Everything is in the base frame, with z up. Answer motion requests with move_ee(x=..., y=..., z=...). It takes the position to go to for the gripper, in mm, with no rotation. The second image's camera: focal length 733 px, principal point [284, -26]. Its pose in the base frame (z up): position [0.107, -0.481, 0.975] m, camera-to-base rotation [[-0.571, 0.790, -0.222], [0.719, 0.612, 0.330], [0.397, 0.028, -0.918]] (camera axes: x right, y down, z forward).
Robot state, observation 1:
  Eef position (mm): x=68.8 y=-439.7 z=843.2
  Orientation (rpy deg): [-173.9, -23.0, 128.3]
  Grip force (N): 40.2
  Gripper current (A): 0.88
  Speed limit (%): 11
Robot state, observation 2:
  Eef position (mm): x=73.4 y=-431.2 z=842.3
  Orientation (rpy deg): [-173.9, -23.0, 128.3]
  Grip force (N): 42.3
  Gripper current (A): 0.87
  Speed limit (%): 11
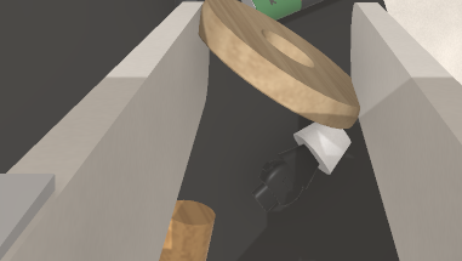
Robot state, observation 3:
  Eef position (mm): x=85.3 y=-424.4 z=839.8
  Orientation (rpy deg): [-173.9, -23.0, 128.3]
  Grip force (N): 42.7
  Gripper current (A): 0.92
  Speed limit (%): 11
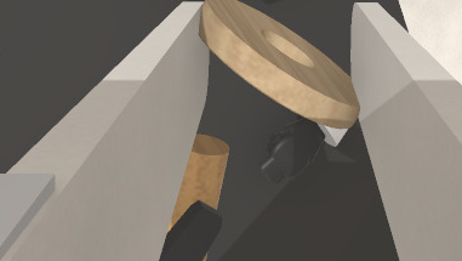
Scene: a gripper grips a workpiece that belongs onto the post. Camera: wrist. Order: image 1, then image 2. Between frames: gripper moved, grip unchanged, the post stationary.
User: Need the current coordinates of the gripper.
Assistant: x=85.3 y=-424.4 z=839.8
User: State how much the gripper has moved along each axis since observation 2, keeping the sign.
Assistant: x=11.9 y=6.8 z=-2.5
